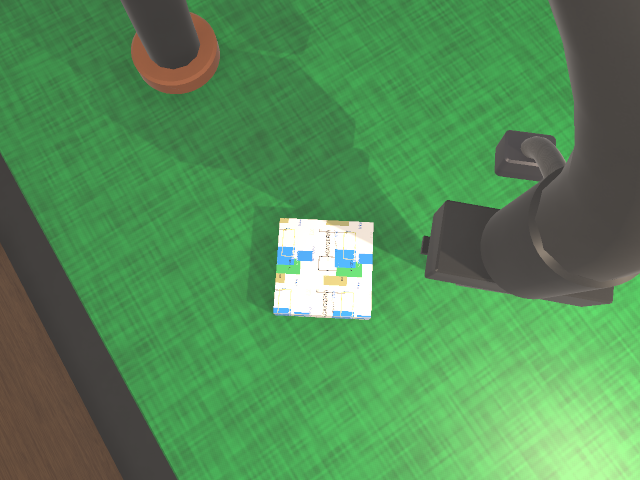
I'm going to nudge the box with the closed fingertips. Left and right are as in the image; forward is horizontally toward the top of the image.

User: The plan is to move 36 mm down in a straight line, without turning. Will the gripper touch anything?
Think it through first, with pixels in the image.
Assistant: Path of the gripper's tip: (460, 278) to (450, 284)
Height above the table: 28 mm to -9 mm
After 27 mm, a finger hits the table at (453, 289).
Answer: Yes.
